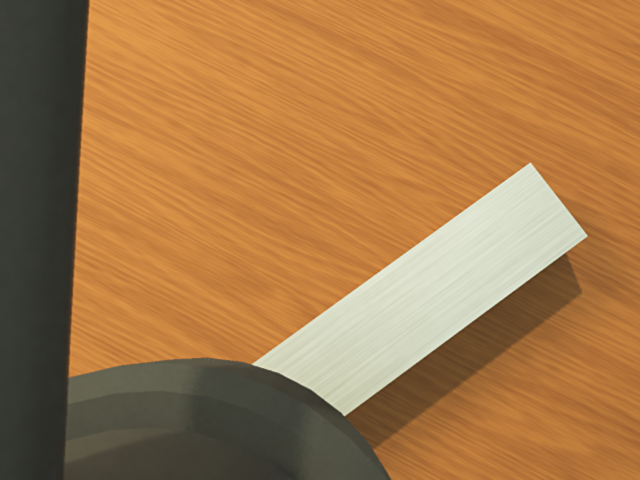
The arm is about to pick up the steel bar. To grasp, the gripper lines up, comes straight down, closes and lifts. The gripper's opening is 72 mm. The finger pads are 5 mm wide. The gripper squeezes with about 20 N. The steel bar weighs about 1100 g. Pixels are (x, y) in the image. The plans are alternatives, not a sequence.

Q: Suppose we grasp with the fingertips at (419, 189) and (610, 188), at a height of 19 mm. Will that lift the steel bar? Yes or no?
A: No

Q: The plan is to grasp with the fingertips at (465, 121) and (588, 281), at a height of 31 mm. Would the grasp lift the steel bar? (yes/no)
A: no

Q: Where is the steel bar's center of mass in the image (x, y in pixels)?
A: (387, 323)
